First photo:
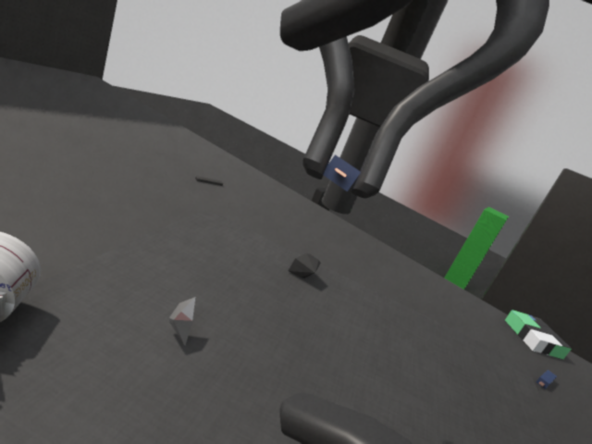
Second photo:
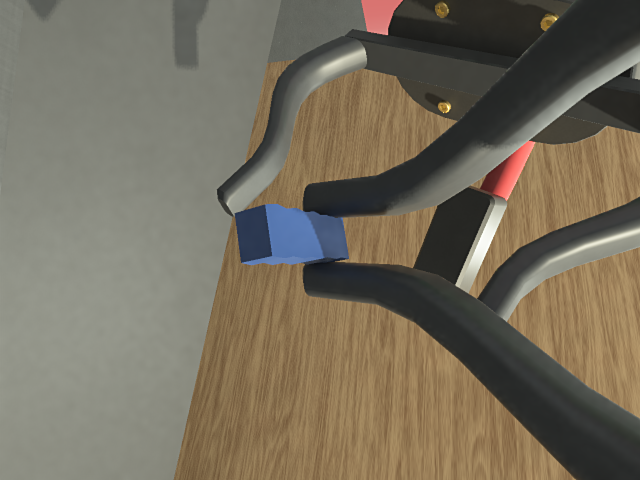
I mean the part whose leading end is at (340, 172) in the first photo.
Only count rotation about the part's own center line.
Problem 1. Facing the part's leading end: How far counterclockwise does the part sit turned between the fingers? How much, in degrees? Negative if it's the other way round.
-11

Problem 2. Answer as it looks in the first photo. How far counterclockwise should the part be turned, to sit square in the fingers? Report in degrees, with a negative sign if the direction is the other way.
11

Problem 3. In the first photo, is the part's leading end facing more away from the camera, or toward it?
Toward
